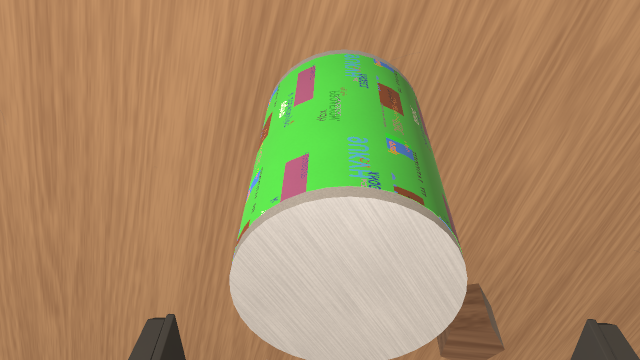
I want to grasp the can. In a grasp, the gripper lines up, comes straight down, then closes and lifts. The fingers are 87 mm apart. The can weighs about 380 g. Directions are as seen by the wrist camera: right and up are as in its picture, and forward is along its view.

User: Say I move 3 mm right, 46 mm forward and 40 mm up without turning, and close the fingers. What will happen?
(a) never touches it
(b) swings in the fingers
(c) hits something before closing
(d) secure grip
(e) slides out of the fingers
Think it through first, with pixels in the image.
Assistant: Open fingertips: (228, 164) and (511, 165)
Their height above the table: 89 mm
Way in: clear.
The fingers overlap it by 21 mm from their tips.
They meet a corner or a slope.
That's too steep for friction to hold.
Answer: e

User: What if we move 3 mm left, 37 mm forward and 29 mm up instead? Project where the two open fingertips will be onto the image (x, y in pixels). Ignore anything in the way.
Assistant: (203, 198) and (501, 200)

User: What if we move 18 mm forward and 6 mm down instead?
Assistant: (199, 338) and (541, 343)

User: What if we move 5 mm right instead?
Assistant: (205, 336) and (601, 341)

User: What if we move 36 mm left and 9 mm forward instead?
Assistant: (42, 325) and (405, 329)

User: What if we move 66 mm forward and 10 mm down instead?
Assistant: (231, 308) and (482, 311)

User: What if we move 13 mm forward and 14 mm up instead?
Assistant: (194, 263) and (551, 267)

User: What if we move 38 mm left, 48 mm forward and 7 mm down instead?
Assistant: (99, 312) and (378, 315)

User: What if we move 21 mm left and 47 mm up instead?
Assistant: (85, 127) and (479, 128)
